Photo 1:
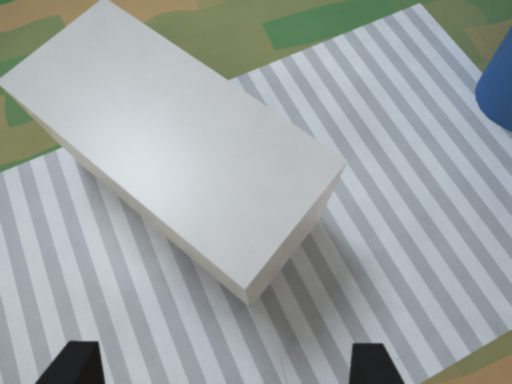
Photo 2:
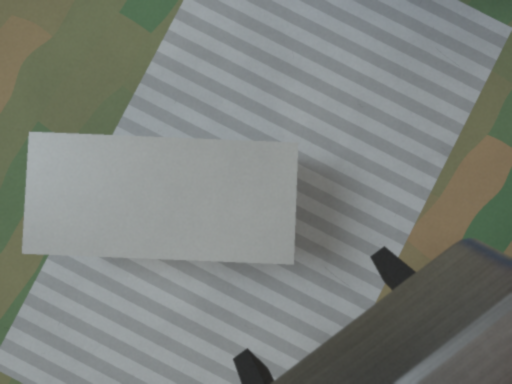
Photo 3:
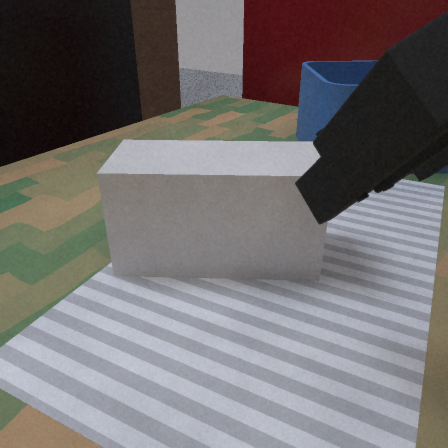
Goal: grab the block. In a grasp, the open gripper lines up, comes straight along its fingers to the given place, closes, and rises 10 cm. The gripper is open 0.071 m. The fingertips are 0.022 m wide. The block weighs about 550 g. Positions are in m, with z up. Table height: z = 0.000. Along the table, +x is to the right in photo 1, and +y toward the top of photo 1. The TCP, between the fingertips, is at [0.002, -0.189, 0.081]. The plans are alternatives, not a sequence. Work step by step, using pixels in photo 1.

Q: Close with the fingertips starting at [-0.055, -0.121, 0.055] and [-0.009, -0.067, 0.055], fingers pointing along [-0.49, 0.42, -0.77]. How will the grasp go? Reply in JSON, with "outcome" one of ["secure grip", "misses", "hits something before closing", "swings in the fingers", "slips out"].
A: Open fingertips: [100, 188] and [214, 83]
Their height above the table: 0.055 m
Way in: clear.
The fingers overlap it by 0.034 m from their tips.
Width at the pads: 0.061 m
Once gripped, the pads press on it head-on.
Weight: about 550 g
Center of mass: [180, 160]
The pads can hold that.
Answer: {"outcome": "secure grip"}

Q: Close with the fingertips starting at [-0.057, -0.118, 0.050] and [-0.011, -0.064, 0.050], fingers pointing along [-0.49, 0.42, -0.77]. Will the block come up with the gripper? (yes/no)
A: Open fingertips: [101, 187] and [212, 84]
Their height above the table: 0.050 m
Way in: clear.
The fingers overlap it by 0.039 m from their tips.
Width at the pads: 0.061 m
Once gripped, the pads press on it head-on.
Weight: about 550 g
Center of mass: [180, 160]
The pads can hold that.
Answer: yes

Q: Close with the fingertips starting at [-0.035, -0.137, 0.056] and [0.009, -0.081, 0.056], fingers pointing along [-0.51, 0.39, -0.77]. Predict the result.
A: Open fingertips: [142, 225] and [251, 106]
Their height above the table: 0.056 m
Way in: clear.
The fingers overlap it by 0.032 m from their tips.
Width at the pads: 0.061 m
Once gripped, the pads press on it head-on.
Weight: about 550 g
Center of mass: [180, 160]
The pads can hold that.
Answer: It's held firmly, and lifts cleanly.

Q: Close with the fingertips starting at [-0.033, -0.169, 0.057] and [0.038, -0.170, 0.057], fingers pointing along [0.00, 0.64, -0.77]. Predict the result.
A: Open fingertips: [137, 307] and [330, 309]
Their height above the table: 0.057 m
Way in: clear.
The fingers overlap it by 0.004 m from their tips.
They meet a corner or a slope.
That's too steep for friction to hold.
Answer: It slips out as the fingers close.

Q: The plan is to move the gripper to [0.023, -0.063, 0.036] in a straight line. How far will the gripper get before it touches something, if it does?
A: Path of the gripper's tip: [226, 373] to [280, 98]
Height above the table: 0.081 m to 0.036 m
After 0.046 m, a finger hits the block at [153, 213].
Answer: About 0.046 m

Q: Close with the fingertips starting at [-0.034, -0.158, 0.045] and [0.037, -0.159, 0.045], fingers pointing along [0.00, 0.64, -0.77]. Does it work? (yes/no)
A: Open fingertips: [147, 282] and [320, 283]
Their height above the table: 0.045 m
Way in: clear.
The fingers overlap it by 0.020 m from their tips.
They meet a corner or a slope.
That's too steep for friction to hold.
Answer: no
